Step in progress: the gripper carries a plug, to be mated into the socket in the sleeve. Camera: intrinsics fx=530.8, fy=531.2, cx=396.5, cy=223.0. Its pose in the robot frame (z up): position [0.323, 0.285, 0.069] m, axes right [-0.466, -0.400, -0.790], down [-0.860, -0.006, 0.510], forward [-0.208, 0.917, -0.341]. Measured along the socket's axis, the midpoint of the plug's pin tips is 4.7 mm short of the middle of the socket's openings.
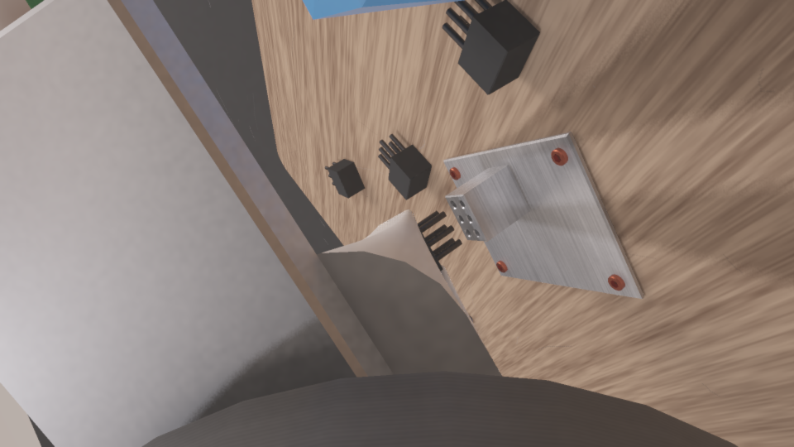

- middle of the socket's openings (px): [464, 219]
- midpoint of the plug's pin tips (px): [449, 227]
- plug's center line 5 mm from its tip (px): [436, 236]
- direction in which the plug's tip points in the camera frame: [0.81, -0.54, 0.23]
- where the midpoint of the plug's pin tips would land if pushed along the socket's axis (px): [460, 219]
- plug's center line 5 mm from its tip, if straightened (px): [436, 235]
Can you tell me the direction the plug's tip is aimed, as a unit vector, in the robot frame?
[0.04, -0.11, -0.99]
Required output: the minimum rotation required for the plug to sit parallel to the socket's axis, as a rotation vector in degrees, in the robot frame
[6, 2, 0]
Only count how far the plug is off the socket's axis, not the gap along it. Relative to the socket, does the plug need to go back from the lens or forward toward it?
Forward toward the lens, 3 mm.
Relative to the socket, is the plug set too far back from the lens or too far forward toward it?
Too far back from the lens, 3 mm.
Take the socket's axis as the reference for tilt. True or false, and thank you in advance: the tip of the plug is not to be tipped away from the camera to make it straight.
False
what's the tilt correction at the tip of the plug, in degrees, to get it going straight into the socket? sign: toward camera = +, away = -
-6°
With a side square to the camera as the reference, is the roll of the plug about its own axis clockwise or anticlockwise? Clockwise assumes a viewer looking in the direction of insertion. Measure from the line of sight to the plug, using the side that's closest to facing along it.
clockwise
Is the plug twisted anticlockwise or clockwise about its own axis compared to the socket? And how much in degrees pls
0°
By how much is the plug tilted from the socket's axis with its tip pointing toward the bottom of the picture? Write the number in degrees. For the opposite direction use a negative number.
0
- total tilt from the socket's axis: 7°
